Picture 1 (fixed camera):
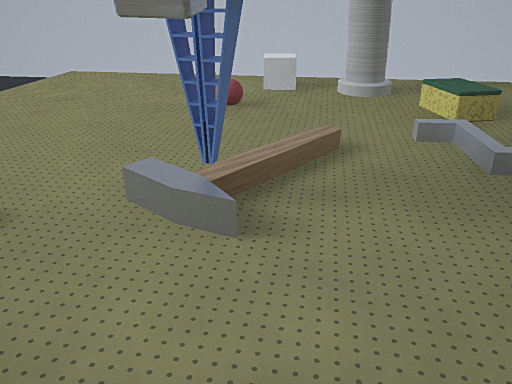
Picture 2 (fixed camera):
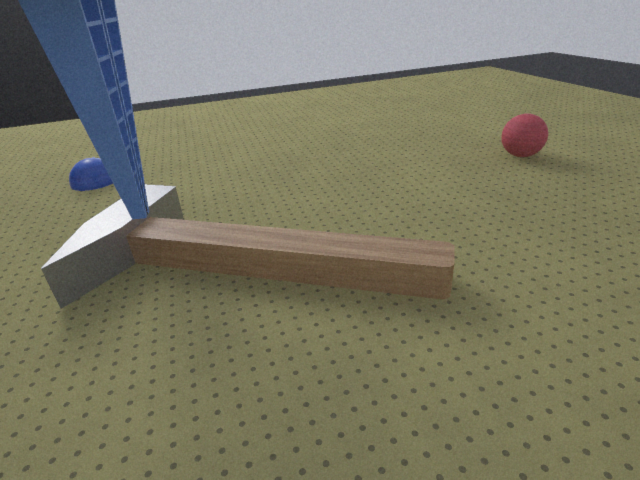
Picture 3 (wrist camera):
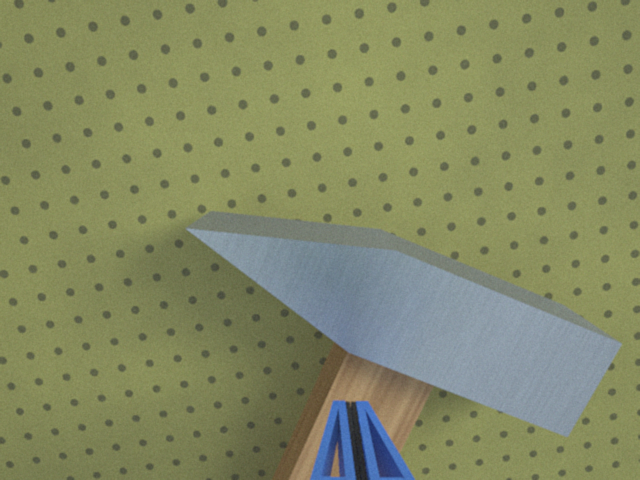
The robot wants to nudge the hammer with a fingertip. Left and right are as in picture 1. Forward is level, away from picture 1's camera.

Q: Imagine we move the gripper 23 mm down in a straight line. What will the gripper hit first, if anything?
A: The hammer
